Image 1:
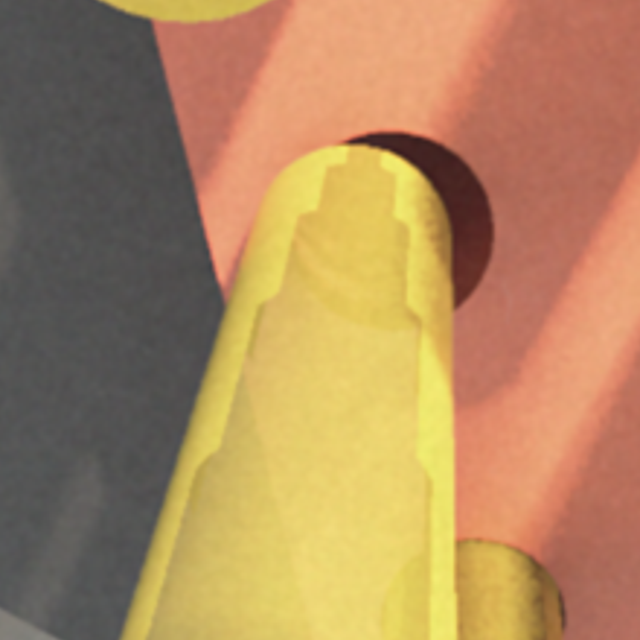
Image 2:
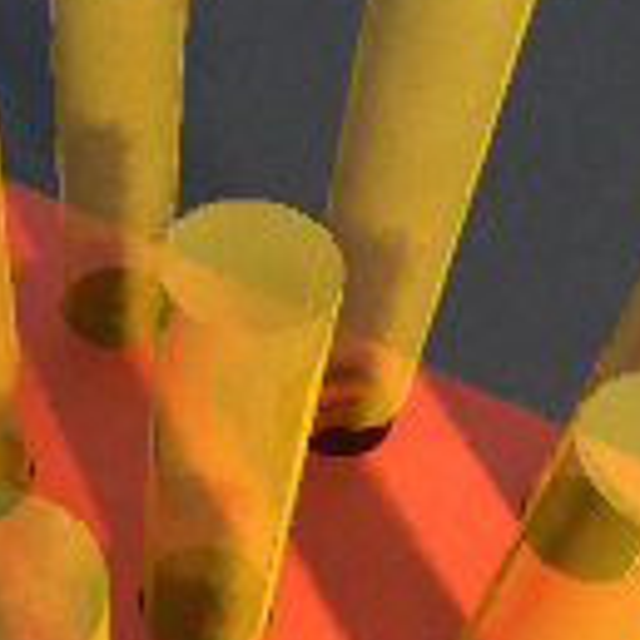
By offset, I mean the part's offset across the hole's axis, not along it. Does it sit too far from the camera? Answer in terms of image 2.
Yes.
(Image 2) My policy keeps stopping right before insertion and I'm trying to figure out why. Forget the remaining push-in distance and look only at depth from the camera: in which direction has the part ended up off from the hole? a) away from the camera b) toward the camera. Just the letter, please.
a
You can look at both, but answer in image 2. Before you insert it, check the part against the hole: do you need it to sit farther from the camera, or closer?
Closer
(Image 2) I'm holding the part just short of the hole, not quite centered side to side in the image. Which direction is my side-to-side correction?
Leftward.
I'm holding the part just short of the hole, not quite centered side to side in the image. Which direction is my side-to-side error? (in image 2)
Rightward.
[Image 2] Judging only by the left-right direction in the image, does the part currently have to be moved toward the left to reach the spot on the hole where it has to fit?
Yes
